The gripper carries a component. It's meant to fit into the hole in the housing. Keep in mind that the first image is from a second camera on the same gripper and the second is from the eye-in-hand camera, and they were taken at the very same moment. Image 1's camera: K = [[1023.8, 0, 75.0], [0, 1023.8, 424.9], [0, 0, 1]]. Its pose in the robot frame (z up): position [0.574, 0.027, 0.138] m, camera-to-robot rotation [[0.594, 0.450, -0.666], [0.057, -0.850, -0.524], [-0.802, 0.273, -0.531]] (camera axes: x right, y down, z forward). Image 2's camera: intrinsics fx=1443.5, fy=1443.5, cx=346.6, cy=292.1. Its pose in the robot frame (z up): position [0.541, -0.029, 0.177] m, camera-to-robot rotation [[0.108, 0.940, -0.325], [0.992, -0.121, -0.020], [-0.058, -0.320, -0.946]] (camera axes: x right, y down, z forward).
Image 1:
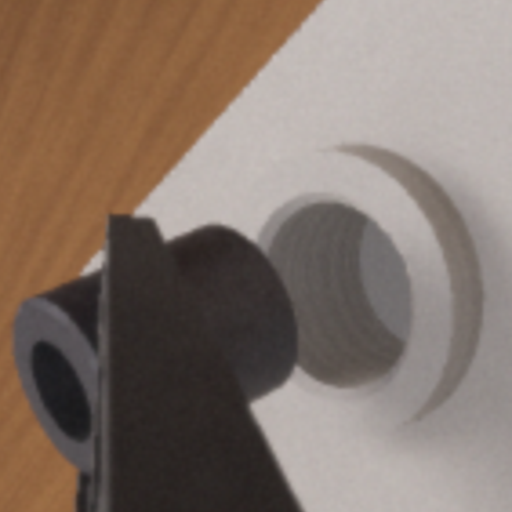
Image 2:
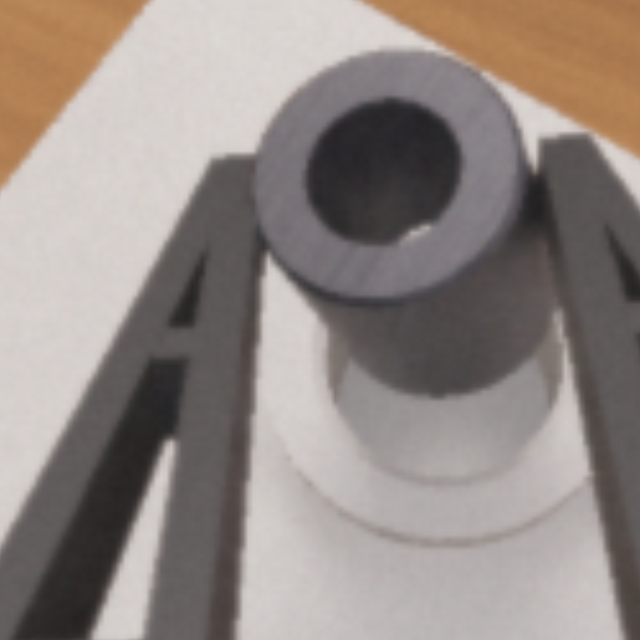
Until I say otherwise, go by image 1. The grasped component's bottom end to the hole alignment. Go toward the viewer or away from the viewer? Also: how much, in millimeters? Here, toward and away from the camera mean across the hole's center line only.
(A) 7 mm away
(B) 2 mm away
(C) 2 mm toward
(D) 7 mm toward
C
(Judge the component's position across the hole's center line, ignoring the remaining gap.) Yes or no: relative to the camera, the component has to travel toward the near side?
Yes
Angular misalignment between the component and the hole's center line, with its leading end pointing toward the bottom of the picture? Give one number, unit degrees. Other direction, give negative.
-7
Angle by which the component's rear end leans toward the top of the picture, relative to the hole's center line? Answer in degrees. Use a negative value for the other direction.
-7
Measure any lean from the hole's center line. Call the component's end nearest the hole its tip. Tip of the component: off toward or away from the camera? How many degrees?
Toward, 8°
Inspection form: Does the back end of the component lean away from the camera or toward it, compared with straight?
The back end leans 8° away from the camera.
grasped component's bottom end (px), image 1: (234, 310)
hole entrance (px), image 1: (325, 299)
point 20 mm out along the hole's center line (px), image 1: (203, 337)
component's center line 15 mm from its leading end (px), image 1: (130, 359)
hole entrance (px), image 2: (444, 355)
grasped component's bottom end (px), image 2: (443, 284)
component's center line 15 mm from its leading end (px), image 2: (408, 219)
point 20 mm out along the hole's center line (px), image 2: (445, 288)
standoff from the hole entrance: 12 mm
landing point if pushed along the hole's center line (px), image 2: (442, 325)
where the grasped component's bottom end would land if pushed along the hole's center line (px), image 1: (307, 288)
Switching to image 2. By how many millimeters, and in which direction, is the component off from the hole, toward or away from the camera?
3 mm away from the camera
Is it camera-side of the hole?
No.
